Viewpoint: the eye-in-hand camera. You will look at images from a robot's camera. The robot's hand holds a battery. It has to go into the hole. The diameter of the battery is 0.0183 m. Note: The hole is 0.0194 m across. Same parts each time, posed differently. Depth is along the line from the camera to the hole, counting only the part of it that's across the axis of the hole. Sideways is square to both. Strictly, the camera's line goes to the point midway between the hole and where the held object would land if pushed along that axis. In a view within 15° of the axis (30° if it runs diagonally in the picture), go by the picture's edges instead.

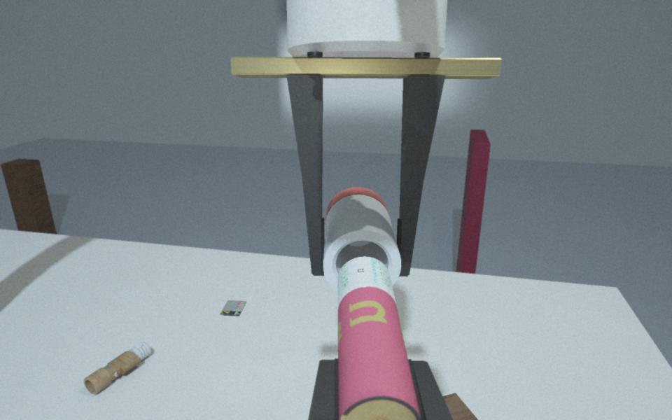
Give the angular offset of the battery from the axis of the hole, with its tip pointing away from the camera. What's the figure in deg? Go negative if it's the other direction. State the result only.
0
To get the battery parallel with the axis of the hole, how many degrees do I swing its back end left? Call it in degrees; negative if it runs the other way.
0
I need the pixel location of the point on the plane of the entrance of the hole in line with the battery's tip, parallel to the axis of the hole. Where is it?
(362, 265)
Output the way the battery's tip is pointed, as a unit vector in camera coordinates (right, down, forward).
[0.01, -0.38, 0.92]

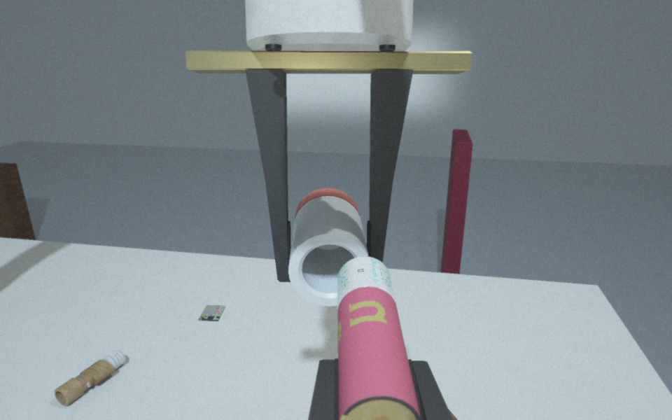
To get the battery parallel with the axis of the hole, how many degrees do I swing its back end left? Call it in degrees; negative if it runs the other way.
-2
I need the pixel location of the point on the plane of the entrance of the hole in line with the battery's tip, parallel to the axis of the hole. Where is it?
(363, 277)
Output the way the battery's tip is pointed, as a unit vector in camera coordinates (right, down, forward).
[0.01, -0.38, 0.92]

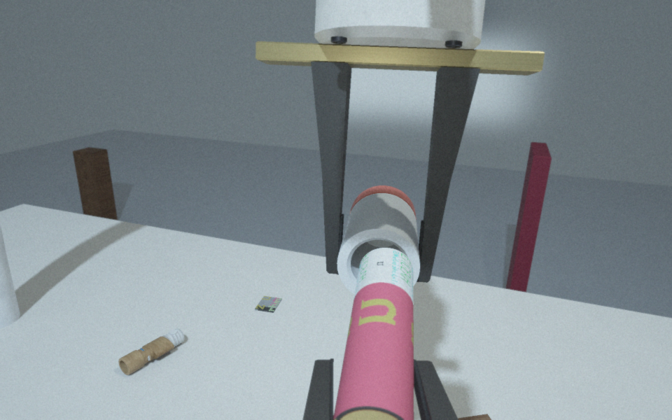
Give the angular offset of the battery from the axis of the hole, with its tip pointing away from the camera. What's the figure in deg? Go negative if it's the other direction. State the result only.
-6
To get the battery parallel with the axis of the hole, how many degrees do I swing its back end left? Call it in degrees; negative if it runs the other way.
-1
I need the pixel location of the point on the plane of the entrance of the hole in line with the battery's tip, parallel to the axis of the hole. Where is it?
(386, 267)
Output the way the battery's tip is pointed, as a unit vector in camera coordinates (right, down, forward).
[0.15, -0.47, 0.87]

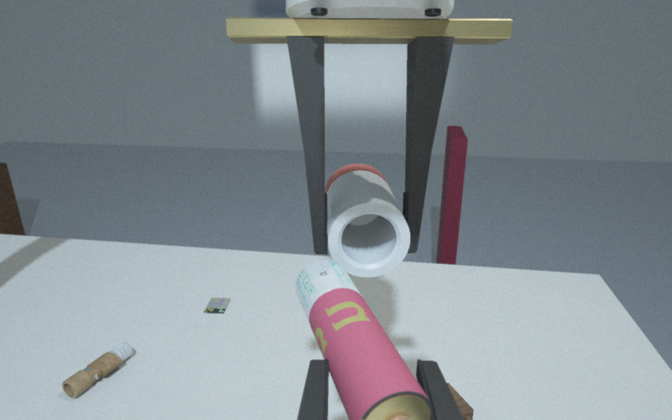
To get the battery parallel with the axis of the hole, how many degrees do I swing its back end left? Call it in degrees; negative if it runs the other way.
13
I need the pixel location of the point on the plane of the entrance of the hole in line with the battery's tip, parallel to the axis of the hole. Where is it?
(321, 274)
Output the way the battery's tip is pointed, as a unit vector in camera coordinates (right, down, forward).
[-0.27, -0.36, 0.89]

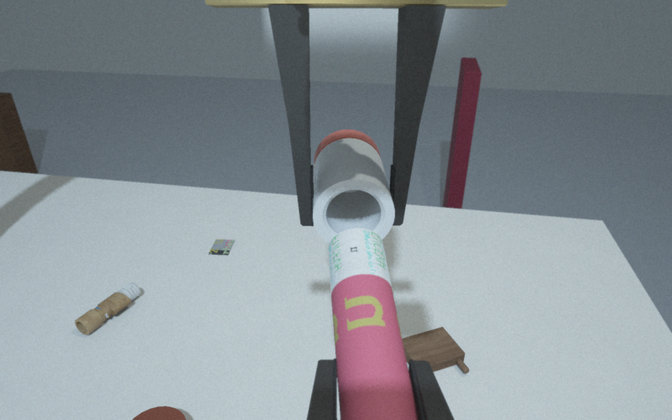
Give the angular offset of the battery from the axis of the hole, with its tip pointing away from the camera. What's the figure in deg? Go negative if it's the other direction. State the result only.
-11
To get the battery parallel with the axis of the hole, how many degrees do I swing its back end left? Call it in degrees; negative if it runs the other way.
1
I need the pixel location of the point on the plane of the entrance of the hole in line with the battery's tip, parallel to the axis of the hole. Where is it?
(353, 227)
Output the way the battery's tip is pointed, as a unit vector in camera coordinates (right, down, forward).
[-0.06, -0.66, 0.75]

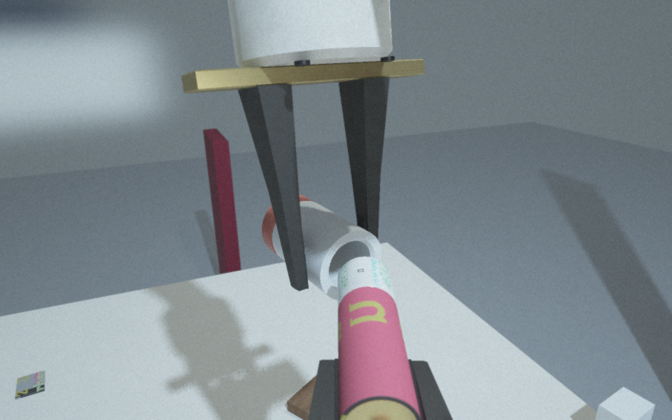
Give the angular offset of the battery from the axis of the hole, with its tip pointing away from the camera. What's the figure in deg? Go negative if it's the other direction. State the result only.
27
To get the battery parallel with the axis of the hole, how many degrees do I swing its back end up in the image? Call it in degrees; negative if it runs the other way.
22
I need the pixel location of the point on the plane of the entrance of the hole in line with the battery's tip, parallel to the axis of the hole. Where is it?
(341, 264)
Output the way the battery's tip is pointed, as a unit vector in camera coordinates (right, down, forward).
[0.01, -0.38, 0.92]

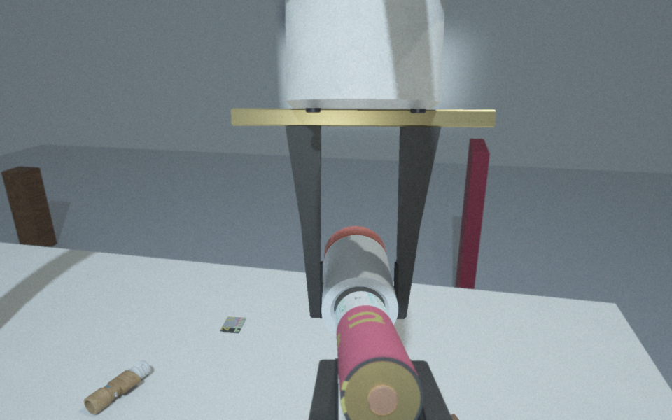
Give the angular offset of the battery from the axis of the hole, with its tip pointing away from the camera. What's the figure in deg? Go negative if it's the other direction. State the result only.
18
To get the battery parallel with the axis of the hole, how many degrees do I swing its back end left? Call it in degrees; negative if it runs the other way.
3
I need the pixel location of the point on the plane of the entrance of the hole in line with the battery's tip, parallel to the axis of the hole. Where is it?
(359, 304)
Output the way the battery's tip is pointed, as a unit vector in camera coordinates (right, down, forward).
[-0.01, -0.06, 1.00]

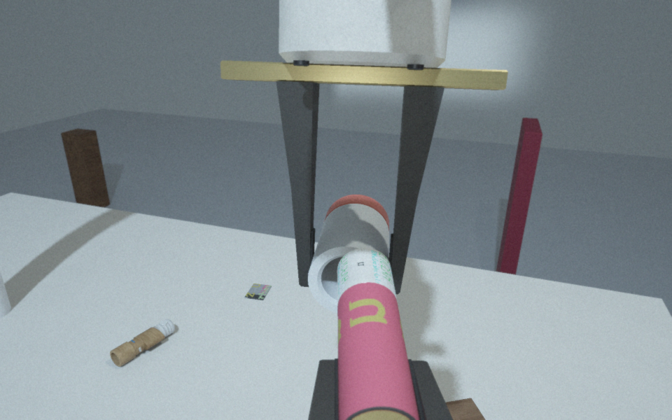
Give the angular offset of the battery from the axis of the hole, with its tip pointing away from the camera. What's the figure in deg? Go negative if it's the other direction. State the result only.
-2
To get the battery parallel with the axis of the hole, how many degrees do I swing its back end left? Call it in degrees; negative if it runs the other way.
7
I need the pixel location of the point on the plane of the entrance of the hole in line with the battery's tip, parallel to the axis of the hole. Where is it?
(364, 267)
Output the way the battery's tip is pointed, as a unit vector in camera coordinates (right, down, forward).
[0.01, -0.47, 0.88]
